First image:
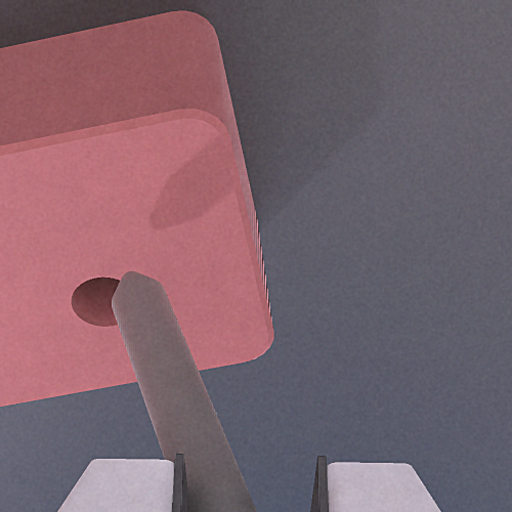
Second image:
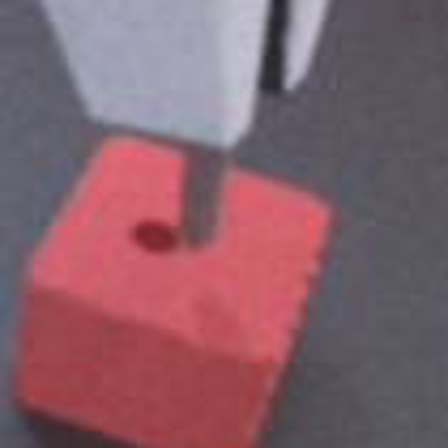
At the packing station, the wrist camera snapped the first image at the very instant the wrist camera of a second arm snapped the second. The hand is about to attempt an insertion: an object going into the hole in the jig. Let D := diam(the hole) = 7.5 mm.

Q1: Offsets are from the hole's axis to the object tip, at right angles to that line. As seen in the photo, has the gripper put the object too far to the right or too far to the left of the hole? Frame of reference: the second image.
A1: It has put it too far to the right.

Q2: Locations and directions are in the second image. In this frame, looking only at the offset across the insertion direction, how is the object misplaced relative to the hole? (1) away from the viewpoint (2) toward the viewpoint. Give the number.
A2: 2

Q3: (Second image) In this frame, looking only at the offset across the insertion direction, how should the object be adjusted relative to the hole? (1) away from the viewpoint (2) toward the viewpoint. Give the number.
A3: 1

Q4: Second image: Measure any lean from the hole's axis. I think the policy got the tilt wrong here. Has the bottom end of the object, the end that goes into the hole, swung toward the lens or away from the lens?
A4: away

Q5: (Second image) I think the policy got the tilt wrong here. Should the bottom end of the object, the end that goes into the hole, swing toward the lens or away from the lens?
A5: toward

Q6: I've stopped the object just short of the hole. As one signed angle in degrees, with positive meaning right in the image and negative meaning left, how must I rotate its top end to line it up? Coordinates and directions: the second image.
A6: 4°

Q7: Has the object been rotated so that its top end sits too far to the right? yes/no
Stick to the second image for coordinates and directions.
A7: no

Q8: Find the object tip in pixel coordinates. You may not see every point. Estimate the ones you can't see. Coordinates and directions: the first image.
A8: [130, 278]

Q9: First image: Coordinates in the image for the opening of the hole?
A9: [104, 302]

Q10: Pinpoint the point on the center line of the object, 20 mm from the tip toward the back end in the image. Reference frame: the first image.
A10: [182, 414]

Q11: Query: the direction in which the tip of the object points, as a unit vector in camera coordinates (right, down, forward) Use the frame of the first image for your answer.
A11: [-0.30, -0.63, 0.72]

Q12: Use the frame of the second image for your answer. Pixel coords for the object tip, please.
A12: [195, 245]

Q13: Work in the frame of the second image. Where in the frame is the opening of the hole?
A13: [156, 236]

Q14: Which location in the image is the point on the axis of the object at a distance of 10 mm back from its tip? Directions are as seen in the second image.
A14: [200, 198]

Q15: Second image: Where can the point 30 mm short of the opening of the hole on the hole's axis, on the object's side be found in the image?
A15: [194, 56]

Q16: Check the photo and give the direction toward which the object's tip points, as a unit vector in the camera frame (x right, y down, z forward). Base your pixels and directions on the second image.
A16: [0.08, 0.63, 0.77]

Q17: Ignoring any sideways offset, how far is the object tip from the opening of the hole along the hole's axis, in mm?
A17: 4.3 mm

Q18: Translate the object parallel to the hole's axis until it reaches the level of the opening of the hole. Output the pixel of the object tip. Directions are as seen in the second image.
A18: [189, 270]

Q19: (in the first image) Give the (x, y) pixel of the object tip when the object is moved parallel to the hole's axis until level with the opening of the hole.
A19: [131, 252]

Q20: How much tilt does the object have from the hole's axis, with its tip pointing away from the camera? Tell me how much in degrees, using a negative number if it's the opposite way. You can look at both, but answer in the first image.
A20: 1
